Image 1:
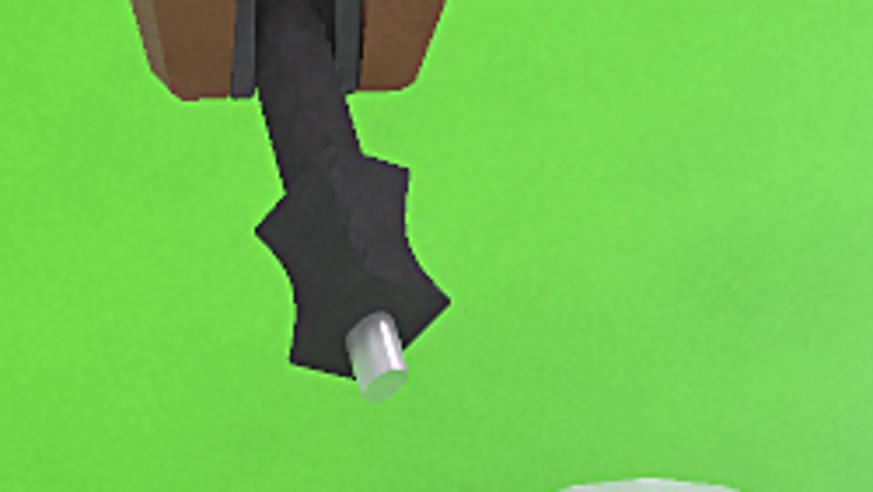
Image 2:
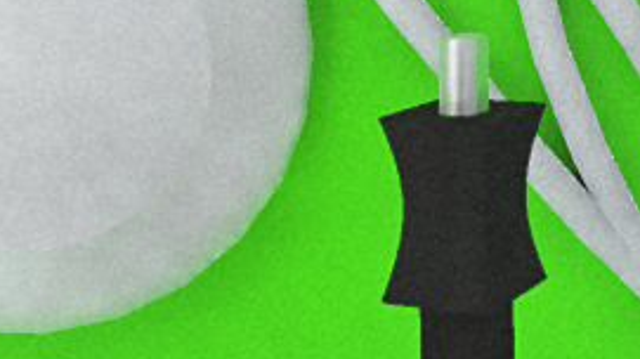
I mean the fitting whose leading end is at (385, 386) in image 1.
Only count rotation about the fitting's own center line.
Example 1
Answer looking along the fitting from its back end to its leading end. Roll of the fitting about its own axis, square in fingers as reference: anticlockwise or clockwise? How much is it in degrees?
25° anticlockwise

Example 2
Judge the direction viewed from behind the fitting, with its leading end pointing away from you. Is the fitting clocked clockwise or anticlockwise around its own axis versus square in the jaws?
anticlockwise

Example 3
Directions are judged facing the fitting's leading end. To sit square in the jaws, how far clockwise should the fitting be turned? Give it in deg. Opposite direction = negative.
-25

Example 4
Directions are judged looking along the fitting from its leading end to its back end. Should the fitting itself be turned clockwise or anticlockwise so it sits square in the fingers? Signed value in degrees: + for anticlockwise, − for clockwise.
25
